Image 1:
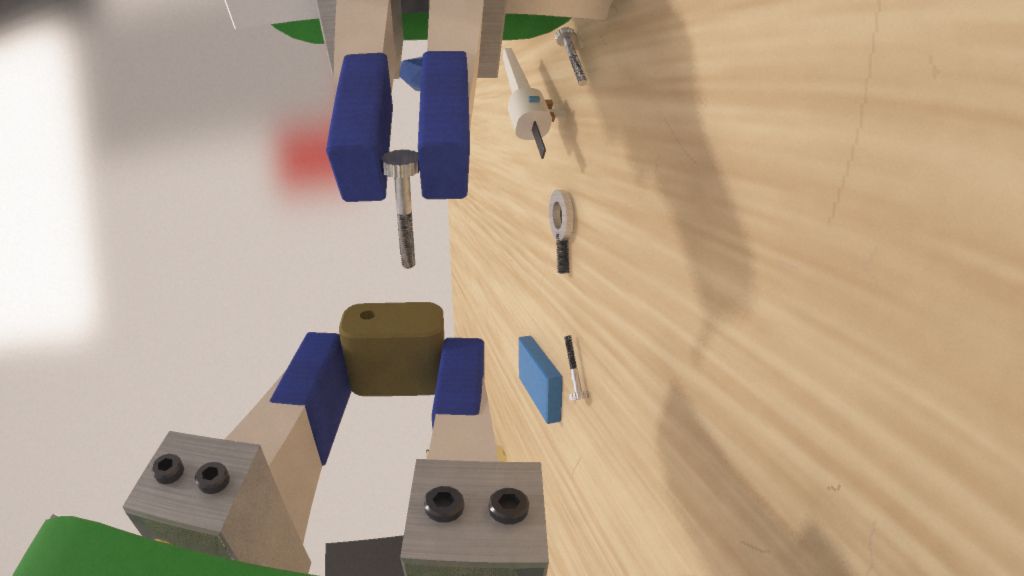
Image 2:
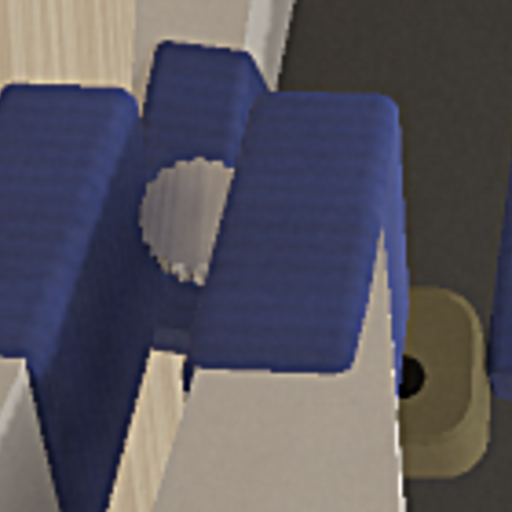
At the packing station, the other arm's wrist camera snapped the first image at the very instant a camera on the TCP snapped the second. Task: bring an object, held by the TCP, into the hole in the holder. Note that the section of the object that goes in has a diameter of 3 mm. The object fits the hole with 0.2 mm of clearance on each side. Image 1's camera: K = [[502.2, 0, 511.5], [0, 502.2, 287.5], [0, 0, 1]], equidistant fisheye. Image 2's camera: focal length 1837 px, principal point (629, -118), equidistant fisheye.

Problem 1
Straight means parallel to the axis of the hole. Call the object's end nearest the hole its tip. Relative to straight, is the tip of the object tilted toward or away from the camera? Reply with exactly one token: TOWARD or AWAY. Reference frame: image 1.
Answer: AWAY
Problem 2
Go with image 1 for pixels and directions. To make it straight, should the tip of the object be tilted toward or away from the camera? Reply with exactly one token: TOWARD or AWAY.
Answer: TOWARD
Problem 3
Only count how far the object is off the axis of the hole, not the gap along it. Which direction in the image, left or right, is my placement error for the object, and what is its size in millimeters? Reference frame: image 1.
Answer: Right, 9.7 mm
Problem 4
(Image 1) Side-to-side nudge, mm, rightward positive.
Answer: -9.7 mm
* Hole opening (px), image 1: (367, 314)
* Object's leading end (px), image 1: (408, 264)
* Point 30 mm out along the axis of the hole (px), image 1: (352, 182)
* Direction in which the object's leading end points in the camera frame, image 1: [-0.06, 0.78, 0.63]
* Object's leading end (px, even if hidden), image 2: (254, 347)
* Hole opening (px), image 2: (403, 376)
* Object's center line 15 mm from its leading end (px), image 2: (219, 268)
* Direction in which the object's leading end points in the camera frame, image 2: [-0.04, 0.56, 0.83]
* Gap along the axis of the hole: 11.7 mm
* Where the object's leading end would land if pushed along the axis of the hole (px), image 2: (278, 381)
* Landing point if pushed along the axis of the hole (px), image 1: (411, 312)
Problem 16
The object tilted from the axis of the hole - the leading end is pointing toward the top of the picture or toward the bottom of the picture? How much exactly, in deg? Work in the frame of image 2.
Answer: 7° down
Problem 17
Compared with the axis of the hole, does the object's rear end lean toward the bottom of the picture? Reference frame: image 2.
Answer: No
